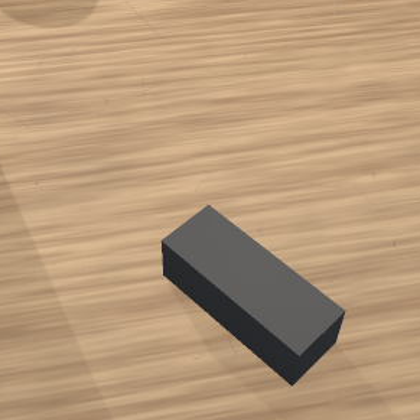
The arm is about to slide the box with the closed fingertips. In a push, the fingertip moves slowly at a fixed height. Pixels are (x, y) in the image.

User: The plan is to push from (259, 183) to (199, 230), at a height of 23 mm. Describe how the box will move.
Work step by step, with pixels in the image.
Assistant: In the image, it goes mostly left.
The center of mass is at (248, 291). Projected to the push's height, it's at (249, 281).
The push's line passes above the center of mass.
Pushing left, above the center of mass, turns it counterclockwise.
Answer: It slides, and turns counterclockwise by about 20° (seen from above).
